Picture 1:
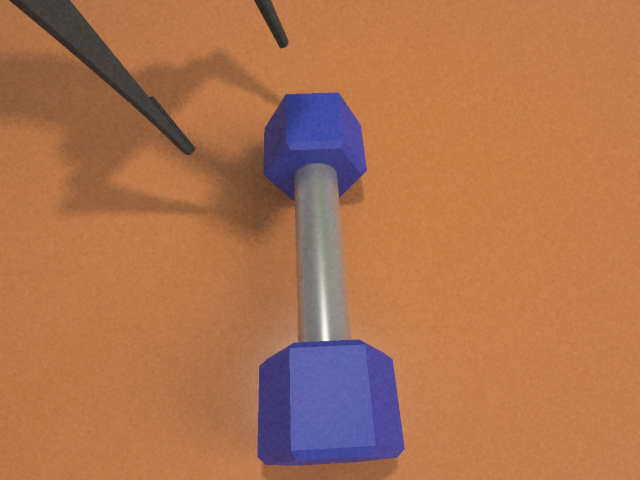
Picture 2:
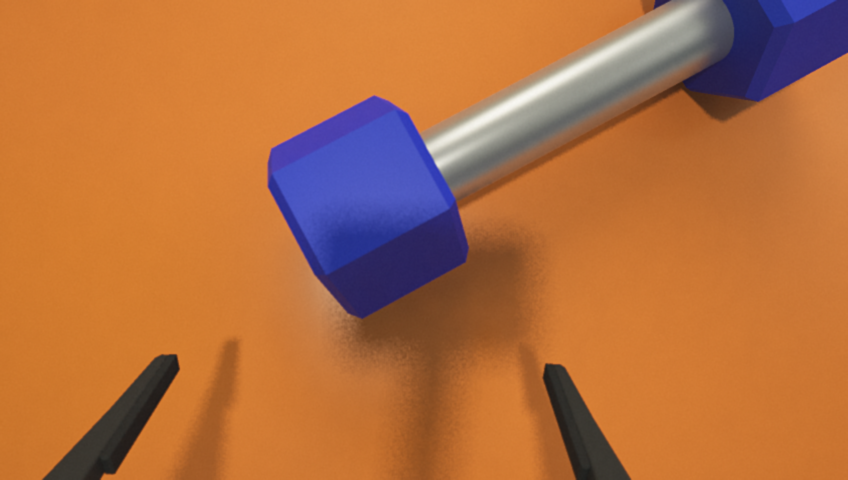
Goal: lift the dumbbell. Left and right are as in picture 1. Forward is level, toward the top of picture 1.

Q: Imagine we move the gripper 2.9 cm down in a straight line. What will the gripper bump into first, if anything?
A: Nothing
